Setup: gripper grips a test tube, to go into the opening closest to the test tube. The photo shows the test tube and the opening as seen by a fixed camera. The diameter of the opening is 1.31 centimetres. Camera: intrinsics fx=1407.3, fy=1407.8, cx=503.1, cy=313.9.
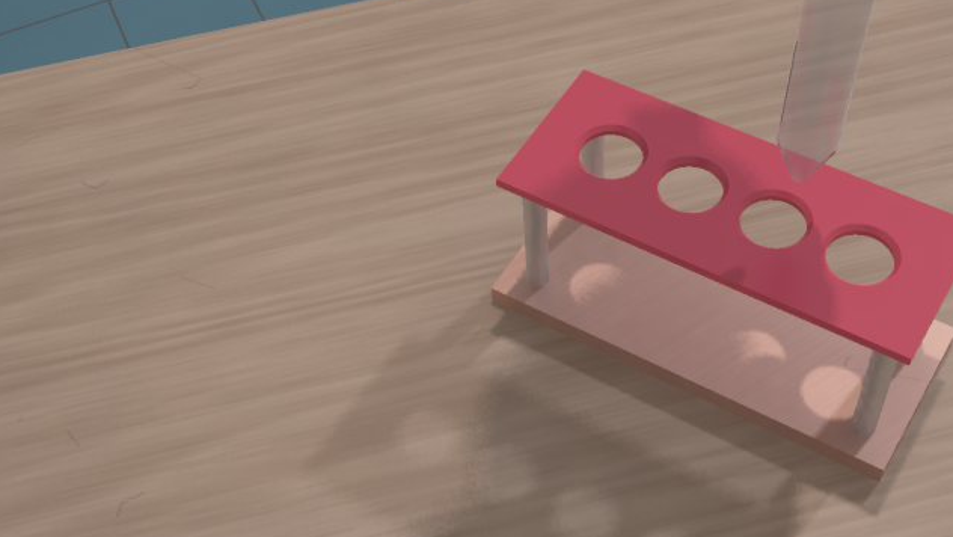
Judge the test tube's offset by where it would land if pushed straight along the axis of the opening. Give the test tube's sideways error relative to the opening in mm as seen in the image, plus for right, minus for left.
+3.4 mm
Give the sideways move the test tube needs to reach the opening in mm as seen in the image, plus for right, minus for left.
-3.4 mm
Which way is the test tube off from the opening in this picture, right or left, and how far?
Right, 3.4 mm
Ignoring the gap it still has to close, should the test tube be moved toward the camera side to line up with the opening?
Yes
